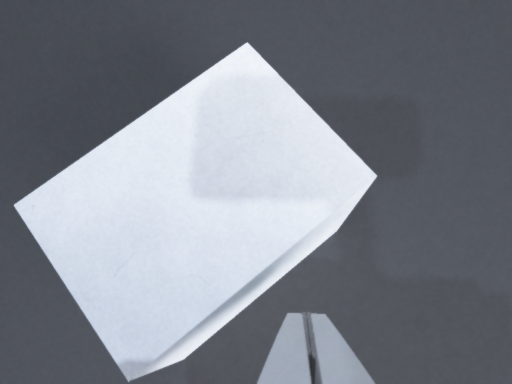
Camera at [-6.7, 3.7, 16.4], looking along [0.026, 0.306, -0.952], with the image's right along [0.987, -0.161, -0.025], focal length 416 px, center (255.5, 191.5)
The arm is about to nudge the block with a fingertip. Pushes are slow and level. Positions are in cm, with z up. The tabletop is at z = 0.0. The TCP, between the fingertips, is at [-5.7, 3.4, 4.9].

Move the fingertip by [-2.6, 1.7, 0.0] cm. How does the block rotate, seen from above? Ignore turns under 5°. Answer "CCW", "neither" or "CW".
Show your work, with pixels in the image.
The push goes from [304, 332] to [200, 283].
In the image, it goes mostly left.
The center of mass is at [211, 220]. Projected to the push's height, it's at [204, 207].
The push's line passes below the center of mass.
Pushing left, below the center of mass, turns it clockwise.
Answer: CW

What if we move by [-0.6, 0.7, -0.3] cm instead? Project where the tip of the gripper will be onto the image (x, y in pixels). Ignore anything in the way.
[277, 307]
